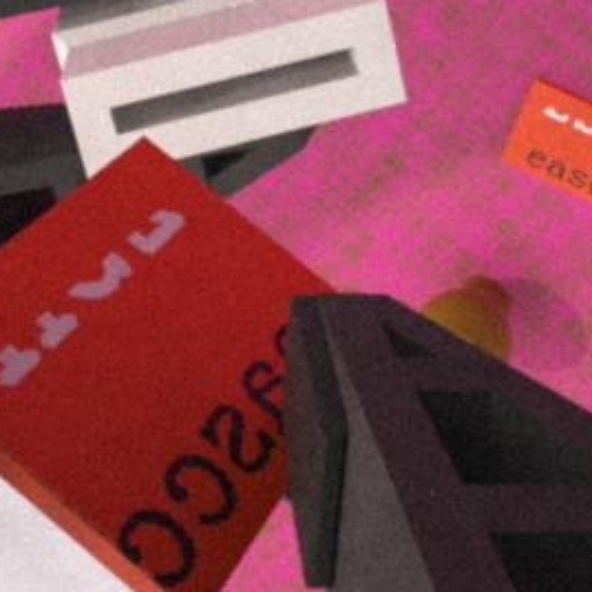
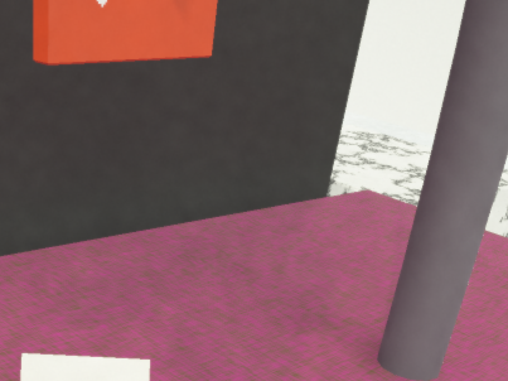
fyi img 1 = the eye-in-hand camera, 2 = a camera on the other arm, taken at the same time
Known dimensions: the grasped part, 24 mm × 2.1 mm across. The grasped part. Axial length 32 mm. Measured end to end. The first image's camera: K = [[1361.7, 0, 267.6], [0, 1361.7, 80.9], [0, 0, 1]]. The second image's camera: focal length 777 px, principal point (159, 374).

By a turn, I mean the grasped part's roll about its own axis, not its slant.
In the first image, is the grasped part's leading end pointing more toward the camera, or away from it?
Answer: Away
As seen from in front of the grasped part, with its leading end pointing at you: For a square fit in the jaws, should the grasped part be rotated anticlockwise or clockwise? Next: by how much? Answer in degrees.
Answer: 27° clockwise
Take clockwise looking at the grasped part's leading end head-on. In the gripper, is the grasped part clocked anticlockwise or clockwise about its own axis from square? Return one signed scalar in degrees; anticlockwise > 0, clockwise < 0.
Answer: 27
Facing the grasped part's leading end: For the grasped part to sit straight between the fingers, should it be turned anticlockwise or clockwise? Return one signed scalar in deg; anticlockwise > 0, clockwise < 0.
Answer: -27
